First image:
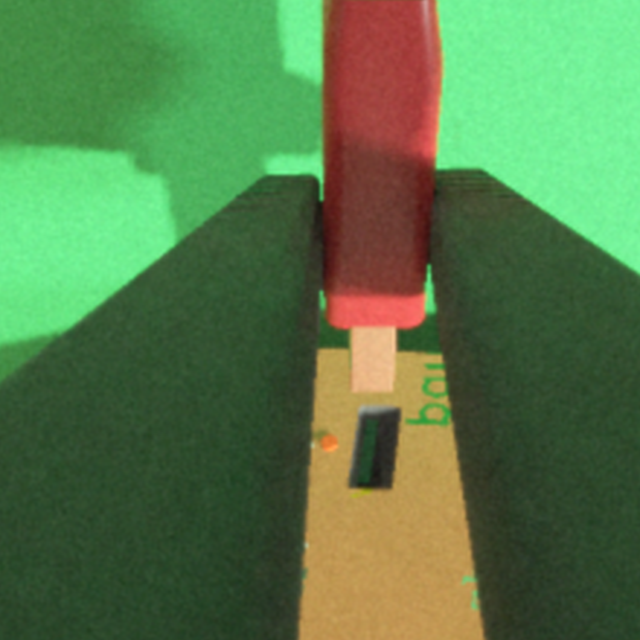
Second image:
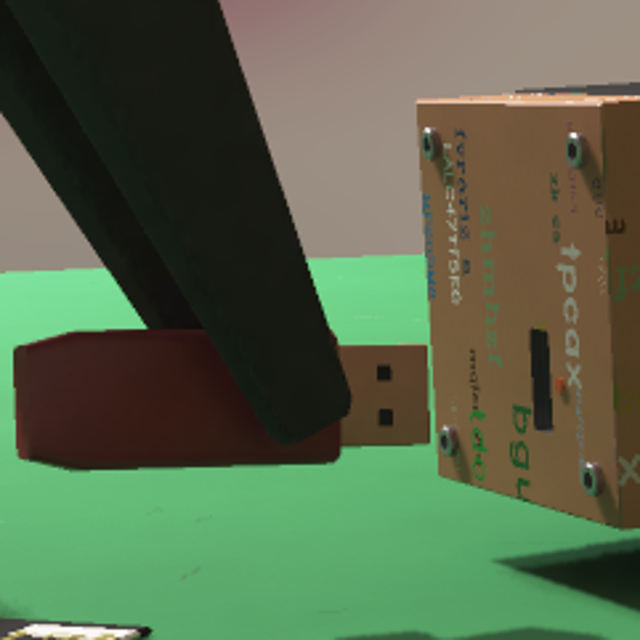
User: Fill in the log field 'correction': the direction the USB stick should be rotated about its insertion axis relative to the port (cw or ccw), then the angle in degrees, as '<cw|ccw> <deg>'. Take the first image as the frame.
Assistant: cw 8

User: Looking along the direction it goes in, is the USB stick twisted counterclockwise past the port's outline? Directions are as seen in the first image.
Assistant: Yes.

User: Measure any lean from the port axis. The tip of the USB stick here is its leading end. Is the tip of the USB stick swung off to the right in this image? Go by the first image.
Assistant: No.

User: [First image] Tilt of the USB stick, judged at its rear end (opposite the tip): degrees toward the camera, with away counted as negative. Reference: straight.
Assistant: 5°
